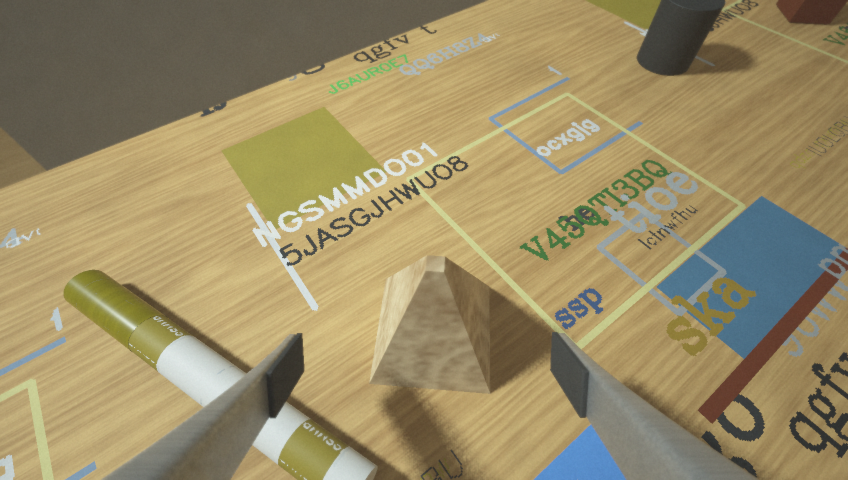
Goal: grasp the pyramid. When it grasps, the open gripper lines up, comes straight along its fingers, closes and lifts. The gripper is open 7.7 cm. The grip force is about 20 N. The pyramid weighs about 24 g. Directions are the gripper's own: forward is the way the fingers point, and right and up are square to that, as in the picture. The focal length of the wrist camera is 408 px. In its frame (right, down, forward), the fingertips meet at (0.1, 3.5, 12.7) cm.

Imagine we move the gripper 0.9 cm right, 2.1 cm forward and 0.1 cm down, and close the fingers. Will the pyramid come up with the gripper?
Yes.

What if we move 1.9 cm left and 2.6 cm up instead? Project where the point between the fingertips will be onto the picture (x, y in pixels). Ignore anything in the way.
(364, 269)

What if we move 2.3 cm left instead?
(352, 351)
